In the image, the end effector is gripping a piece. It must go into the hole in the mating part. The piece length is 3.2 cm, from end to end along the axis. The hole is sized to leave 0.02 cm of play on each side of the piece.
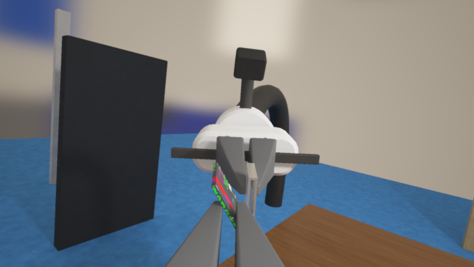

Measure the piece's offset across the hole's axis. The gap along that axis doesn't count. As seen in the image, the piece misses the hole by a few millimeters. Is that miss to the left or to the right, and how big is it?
To the left, 14.0 mm
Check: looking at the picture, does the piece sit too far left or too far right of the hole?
Too far left
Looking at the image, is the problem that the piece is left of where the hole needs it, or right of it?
It's left of it.
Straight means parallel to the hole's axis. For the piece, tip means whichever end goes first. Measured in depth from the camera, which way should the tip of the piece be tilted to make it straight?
Toward the camera
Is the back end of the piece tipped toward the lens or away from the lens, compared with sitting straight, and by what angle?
Toward the lens, 2°
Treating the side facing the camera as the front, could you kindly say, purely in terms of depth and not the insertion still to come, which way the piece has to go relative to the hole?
Toward the back
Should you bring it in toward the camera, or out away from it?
Out away from it
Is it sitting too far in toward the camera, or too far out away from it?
Too far in toward the camera
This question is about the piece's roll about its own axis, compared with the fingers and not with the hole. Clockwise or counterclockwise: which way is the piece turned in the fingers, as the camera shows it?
counterclockwise
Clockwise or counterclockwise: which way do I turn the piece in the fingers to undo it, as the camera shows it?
clockwise
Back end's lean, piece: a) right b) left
a
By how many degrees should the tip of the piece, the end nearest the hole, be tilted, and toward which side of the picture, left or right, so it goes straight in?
3° to the right
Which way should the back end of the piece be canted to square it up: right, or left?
It should be canted left.
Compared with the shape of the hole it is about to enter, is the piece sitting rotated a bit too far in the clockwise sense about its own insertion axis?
No
